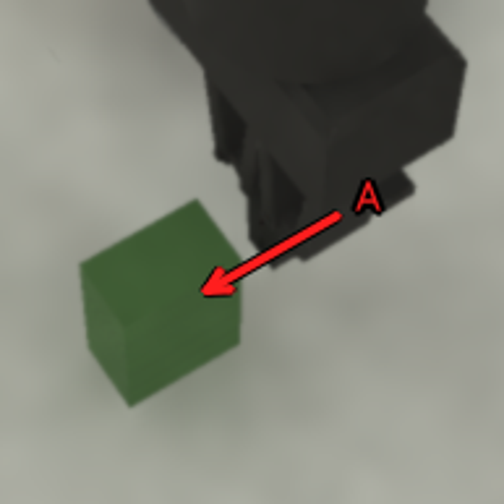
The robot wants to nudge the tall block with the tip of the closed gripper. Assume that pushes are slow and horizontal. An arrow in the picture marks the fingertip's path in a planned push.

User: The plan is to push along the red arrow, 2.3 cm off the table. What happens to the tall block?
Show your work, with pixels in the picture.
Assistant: The push goes from (336, 216) to (207, 290).
In the picture, it goes mostly left.
The center of mass is at (162, 305). Projected to the push's height, it's at (163, 316).
The push's line passes through the center of mass.
Pushing left, through the center of mass, slides it with almost no turn.
Answer: It slides along with almost no turn.
